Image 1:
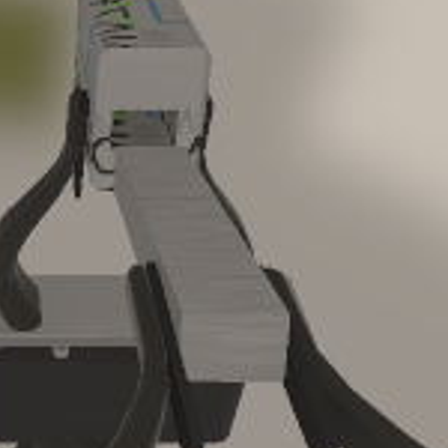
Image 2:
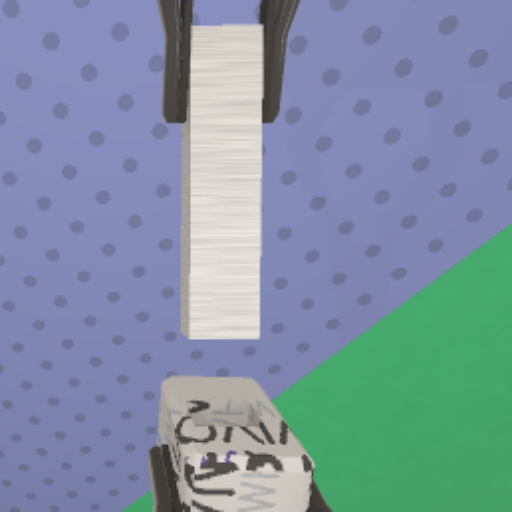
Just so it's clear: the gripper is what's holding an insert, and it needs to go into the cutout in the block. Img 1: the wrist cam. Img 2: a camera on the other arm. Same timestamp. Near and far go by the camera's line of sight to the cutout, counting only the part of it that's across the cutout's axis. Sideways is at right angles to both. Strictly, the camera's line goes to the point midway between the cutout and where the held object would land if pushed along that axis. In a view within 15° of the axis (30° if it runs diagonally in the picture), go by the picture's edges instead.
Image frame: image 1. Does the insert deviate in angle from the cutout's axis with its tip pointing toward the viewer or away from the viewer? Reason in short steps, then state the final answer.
If it were straight, the insert would be seen about 36° from end-on
It's seen about 24° from end-on
Its rear end leans 36 - 24 = 12° toward the viewer, so its tip points away from the viewer
Final answer: away

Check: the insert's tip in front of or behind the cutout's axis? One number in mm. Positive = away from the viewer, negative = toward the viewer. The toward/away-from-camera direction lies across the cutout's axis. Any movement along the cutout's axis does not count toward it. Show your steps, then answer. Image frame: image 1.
Image 1: tip at (149, 169), cutout at (143, 130)
Image 2: tip at (218, 335), cutout at (223, 413)
Let g be the gap along the axis, d the offset away from image 1's camera, and s the offset to the right in image 1
s ≈ -1.8 mm
In image 1 it looks 8.5 mm out along the axis: 0.56 g + 0.83 d + 0.01 s = 8.5
In image 2 it looks 17.2 mm out along the axis: 0.88 g - 0.37 d + 0.29 s = 17.2
Solving: g = 19.0 mm, d = -2.6 mm
Final answer: -2.6

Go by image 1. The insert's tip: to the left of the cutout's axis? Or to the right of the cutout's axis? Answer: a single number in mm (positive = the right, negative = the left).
-1.8
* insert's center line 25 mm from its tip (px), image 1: (172, 218)
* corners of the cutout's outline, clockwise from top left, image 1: (112, 110), (179, 109), (174, 151), (109, 151)
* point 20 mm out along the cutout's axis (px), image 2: (231, 334)
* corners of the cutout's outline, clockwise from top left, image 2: (184, 400), (250, 402), (265, 427), (194, 425)
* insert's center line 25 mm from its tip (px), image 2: (219, 227)
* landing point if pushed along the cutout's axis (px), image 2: (210, 409)
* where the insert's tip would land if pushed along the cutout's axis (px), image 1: (133, 125)

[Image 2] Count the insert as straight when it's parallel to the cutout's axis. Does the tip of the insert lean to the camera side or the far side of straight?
It leans to the camera side, by 12°.

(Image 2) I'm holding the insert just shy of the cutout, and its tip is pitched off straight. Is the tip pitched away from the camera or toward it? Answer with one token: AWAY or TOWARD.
TOWARD

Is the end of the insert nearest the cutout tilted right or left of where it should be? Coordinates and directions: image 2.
right

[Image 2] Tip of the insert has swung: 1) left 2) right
2
